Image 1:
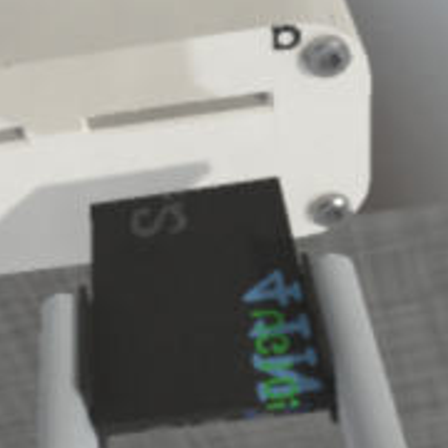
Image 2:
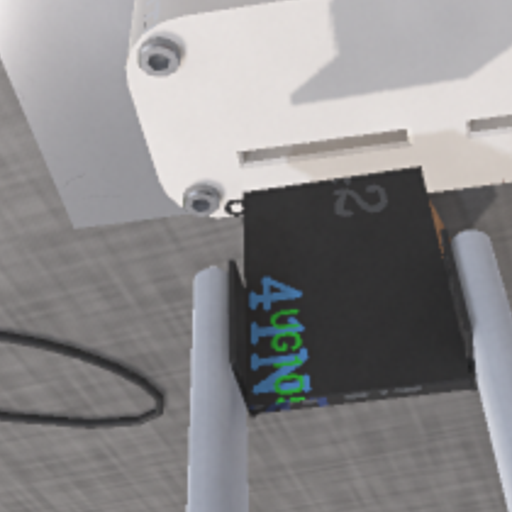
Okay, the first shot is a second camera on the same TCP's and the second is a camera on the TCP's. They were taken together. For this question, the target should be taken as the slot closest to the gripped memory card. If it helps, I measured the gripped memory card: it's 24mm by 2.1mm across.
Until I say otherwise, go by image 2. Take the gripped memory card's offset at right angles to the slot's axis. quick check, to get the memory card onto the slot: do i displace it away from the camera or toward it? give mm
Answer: away from the camera, 4.0 mm
